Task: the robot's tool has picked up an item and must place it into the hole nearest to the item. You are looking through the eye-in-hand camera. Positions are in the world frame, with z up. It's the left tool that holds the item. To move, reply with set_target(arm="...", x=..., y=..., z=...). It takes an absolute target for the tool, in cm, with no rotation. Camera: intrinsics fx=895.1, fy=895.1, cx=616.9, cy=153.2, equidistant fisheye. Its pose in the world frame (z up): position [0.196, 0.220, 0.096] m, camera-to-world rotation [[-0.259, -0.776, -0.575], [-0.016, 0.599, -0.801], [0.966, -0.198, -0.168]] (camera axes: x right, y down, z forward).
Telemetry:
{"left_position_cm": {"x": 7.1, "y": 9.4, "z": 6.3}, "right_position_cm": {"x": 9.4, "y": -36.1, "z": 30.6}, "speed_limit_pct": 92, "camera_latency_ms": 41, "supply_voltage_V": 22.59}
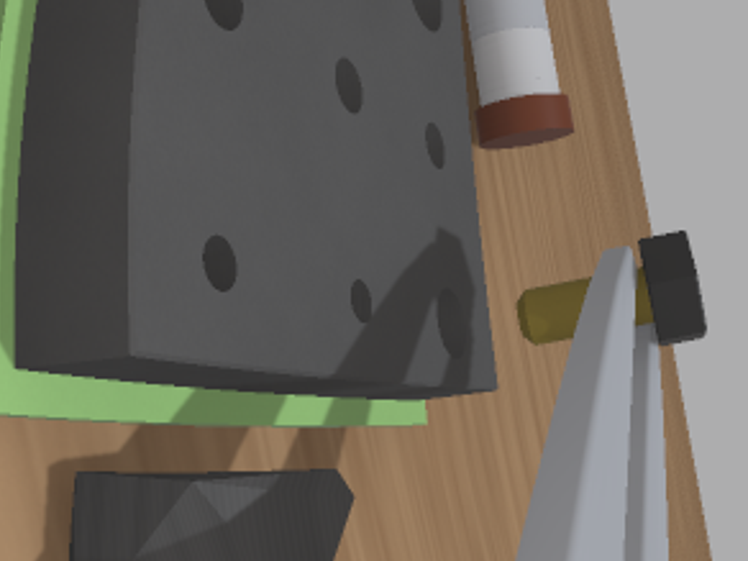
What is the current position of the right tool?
{"x": 9.4, "y": -36.1, "z": 30.6}

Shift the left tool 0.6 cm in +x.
set_target(arm="left", x=7.7, y=9.4, z=6.3)
